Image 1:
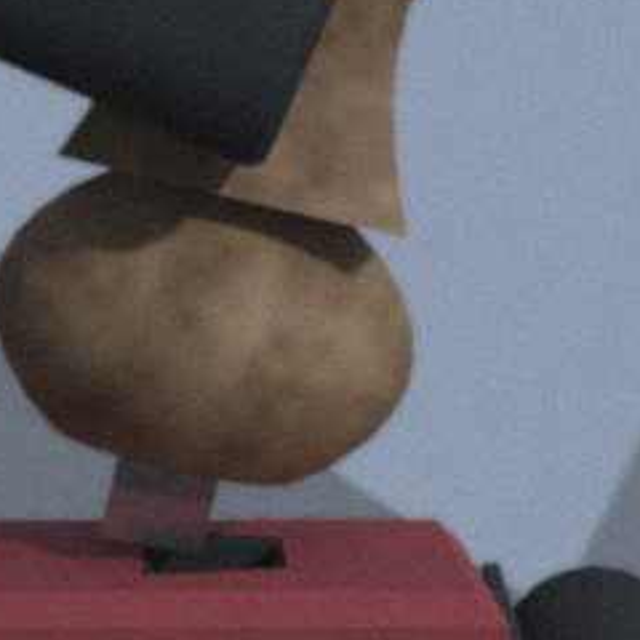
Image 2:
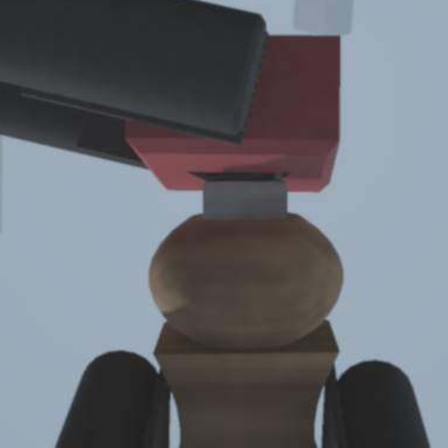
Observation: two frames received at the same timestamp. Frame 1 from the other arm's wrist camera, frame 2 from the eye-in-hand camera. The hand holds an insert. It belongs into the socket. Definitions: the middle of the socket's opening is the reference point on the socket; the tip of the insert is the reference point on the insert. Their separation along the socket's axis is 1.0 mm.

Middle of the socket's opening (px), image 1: (214, 552)
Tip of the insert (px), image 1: (153, 534)
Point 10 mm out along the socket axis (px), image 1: (213, 397)
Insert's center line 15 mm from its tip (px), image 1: (206, 309)
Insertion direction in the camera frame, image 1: [0.00, 1.00, -0.01]
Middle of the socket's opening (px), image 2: (240, 177)
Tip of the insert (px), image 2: (245, 179)
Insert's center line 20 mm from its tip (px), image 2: (246, 316)
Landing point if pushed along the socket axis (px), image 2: (245, 173)
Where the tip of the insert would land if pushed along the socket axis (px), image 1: (153, 549)
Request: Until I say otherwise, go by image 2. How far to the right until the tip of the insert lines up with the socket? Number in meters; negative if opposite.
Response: -0.0007
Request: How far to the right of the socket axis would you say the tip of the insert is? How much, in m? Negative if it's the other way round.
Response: 0.0007
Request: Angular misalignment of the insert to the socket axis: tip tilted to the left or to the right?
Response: Left
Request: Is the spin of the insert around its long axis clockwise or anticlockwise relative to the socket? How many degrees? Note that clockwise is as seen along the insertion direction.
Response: 2.1° clockwise
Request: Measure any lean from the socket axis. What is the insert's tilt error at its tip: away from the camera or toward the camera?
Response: The tip is off by 13.2° toward the camera.
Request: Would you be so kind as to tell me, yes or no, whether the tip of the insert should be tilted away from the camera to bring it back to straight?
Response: Yes
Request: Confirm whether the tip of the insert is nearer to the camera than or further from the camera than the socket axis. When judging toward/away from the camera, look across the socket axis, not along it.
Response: Nearer
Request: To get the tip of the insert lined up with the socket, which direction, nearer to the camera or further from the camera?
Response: Further
